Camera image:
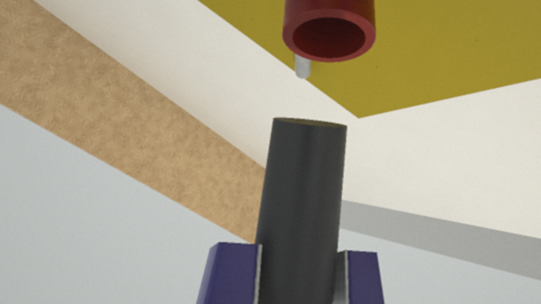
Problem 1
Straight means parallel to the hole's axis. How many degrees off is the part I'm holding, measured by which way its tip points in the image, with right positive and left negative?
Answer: 5°
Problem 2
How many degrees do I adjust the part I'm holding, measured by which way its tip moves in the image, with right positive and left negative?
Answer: -5°
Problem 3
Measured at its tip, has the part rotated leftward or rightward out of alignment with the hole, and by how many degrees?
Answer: Rightward, 5°
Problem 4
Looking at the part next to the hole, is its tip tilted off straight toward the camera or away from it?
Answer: Its tip is tilted off toward the camera.
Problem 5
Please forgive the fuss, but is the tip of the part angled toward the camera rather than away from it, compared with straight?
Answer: Yes
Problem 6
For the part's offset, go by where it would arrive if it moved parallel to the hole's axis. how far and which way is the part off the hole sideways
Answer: 4.2 mm left
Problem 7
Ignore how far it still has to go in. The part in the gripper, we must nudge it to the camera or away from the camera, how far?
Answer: To the camera, 1.8 mm.
